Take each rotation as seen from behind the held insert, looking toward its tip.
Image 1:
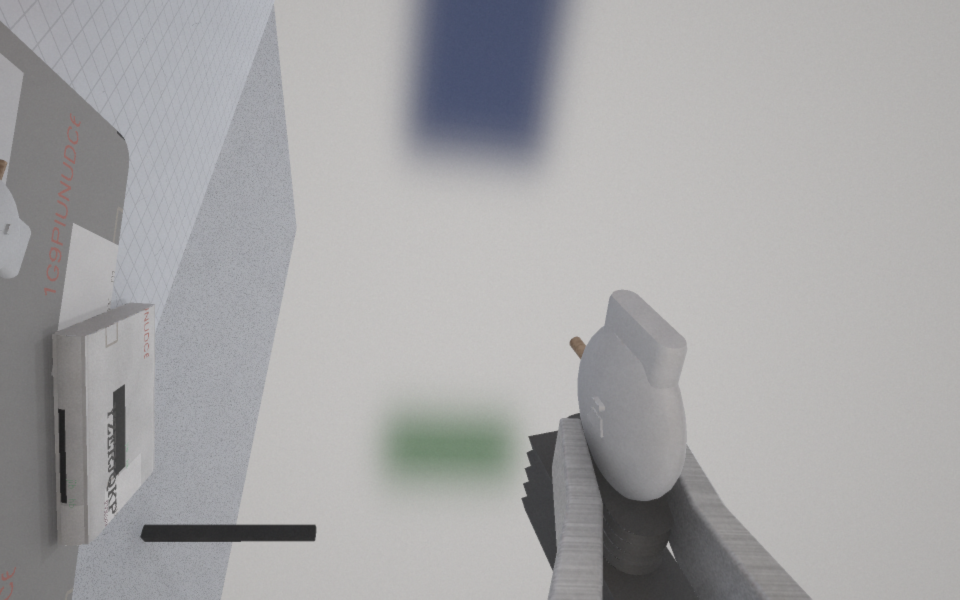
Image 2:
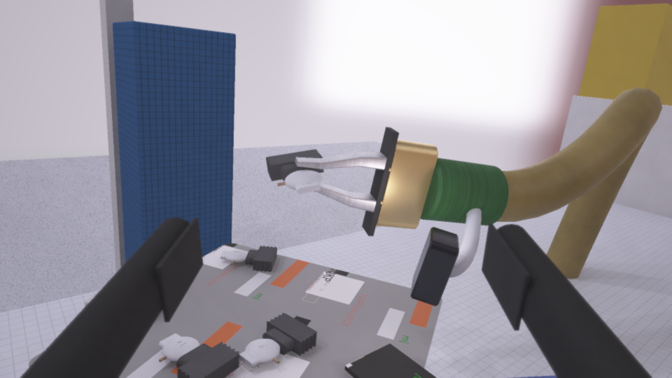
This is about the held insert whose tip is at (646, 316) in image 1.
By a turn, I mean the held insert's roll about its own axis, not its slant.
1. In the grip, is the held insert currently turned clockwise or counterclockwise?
clockwise

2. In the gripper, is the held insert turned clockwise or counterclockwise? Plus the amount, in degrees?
16 degrees clockwise
